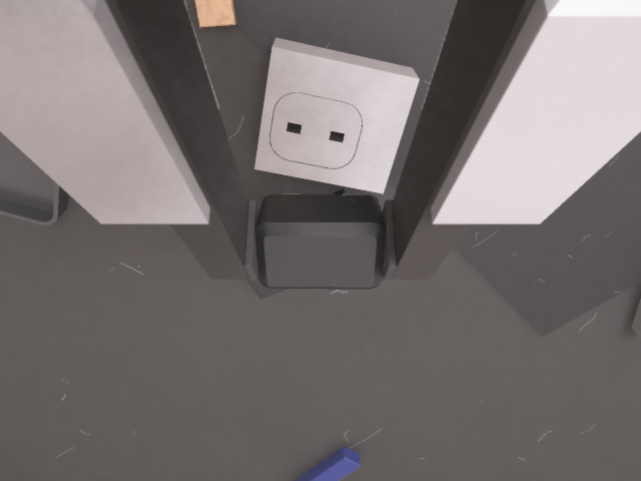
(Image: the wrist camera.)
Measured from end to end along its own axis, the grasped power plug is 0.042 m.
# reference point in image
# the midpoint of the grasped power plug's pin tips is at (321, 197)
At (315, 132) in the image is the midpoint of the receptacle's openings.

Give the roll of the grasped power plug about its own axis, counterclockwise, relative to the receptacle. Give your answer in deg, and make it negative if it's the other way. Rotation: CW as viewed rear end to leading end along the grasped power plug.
11.8

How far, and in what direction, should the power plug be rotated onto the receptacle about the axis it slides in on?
11.8 degrees clockwise

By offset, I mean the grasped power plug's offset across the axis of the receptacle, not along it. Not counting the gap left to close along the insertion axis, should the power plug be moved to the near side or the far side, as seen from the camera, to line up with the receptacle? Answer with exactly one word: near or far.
far

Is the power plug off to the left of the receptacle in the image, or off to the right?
It's off to the right.

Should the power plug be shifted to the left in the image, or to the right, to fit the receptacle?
It should be shifted to the left.

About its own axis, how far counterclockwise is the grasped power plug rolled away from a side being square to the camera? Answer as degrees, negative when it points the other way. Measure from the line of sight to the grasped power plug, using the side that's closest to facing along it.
0.8

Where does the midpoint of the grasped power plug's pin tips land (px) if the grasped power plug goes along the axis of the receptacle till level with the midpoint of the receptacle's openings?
(321, 127)

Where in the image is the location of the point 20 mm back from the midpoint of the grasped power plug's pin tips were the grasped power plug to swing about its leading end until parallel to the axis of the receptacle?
(321, 225)

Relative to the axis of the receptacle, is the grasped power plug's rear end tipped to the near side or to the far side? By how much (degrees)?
0.6° to the near side

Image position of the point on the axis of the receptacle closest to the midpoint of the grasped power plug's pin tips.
(313, 204)

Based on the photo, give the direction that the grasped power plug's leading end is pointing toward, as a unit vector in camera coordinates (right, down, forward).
[0.01, -0.54, 0.84]
